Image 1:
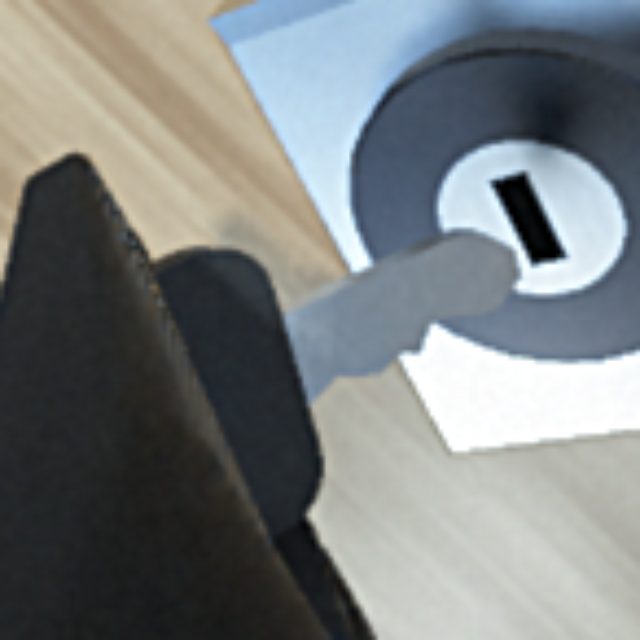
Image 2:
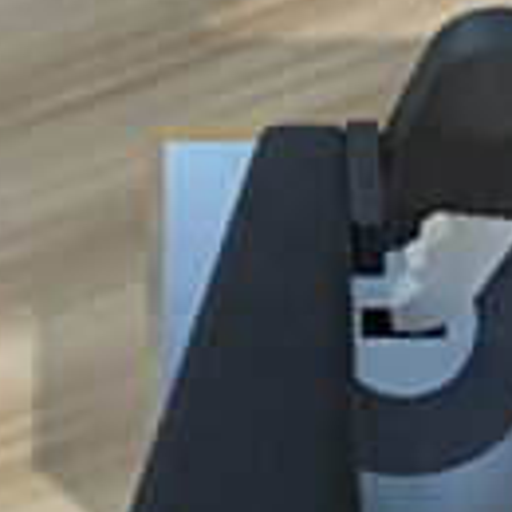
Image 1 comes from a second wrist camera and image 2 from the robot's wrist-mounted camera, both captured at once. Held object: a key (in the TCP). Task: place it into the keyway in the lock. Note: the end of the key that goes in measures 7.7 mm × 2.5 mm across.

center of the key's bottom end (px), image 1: (507, 262)
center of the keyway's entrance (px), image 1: (529, 219)
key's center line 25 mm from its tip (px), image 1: (227, 393)
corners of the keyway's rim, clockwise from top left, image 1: (488, 179), (526, 170), (570, 258), (531, 266)
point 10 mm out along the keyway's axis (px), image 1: (490, 298)
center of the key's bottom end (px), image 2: (405, 319)
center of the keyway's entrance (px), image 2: (403, 322)
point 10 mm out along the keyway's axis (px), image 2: (409, 319)
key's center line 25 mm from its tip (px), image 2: (509, 165)
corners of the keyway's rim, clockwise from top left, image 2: (359, 306), (446, 305), (447, 338), (360, 339)
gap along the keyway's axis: 5.3 mm
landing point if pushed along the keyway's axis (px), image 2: (402, 321)
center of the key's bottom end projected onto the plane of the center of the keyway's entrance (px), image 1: (528, 221)

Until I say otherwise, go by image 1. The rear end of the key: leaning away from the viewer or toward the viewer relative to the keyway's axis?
away

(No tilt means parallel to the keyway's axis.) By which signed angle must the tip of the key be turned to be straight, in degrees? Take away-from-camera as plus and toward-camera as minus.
+7°

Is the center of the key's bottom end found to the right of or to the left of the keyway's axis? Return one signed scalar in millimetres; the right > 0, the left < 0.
0.0

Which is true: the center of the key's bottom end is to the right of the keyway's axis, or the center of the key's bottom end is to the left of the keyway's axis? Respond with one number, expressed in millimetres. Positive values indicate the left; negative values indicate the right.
0.0

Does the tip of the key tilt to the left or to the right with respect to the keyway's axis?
right

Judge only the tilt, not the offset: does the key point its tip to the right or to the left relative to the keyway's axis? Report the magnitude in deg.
right, 31 degrees

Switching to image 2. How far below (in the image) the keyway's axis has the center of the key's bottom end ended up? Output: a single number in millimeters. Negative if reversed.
-0.1
